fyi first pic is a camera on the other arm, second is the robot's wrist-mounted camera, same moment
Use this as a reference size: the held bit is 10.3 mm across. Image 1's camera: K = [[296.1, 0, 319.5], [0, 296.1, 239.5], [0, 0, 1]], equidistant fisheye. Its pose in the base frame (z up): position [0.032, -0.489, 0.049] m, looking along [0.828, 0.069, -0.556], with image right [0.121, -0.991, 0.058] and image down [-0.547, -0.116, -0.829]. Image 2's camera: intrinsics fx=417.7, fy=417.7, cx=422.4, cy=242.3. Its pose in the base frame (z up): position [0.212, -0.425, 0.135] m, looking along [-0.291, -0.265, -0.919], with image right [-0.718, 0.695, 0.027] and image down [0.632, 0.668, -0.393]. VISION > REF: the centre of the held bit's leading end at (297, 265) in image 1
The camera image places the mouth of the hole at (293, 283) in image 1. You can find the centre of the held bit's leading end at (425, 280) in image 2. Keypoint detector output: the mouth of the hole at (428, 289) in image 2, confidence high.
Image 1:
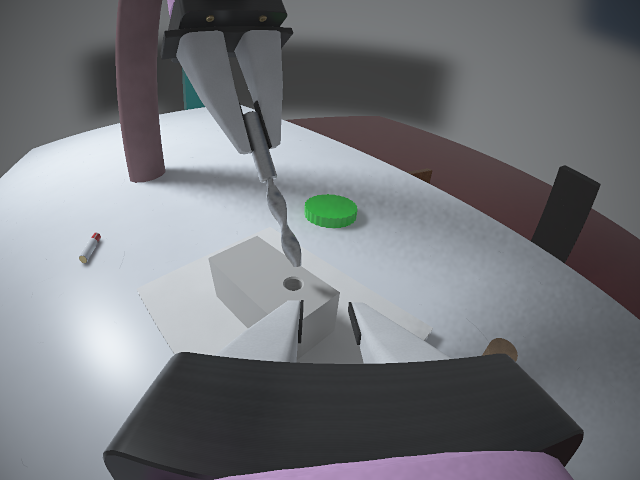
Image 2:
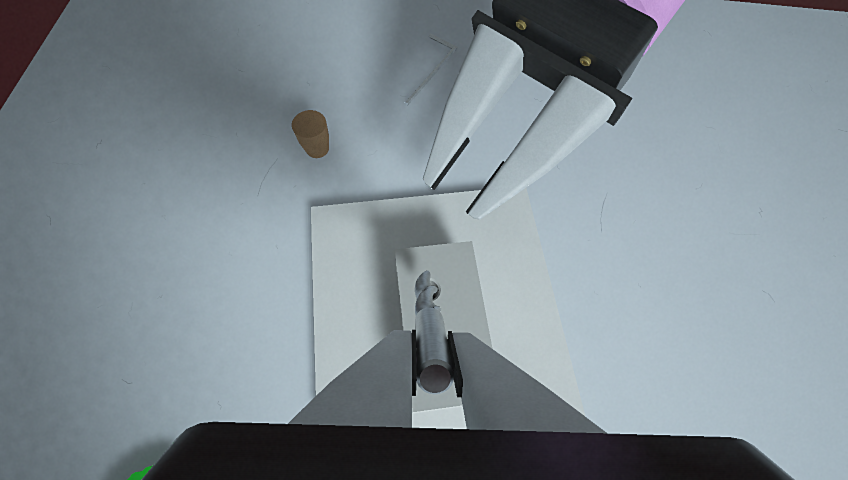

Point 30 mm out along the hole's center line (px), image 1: (293, 242)
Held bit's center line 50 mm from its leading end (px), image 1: (270, 182)
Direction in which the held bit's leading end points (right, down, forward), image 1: [0.31, 0.95, 0.11]
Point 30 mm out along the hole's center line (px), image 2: (431, 270)
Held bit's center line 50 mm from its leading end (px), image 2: (428, 318)
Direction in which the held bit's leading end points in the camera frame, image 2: [-0.02, -0.19, 0.98]
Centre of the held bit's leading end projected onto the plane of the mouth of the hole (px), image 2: (424, 288)
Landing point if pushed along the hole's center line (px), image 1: (297, 282)
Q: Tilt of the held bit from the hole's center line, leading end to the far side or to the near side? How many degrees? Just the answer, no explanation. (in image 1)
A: Near side, 29 deg
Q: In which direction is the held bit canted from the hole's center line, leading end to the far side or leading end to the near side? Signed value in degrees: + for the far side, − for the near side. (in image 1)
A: -29
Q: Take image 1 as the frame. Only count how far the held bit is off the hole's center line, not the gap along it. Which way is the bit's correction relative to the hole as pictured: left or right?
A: Left
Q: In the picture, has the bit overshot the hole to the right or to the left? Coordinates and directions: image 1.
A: It has overshot to the right.
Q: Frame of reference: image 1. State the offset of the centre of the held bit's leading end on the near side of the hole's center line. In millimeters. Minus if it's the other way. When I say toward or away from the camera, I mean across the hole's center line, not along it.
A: -0.8
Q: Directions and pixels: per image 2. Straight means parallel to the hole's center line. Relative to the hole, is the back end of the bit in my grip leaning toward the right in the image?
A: Yes
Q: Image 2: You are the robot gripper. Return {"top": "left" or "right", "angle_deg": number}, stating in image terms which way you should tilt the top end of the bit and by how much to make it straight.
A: {"top": "left", "angle_deg": 4}
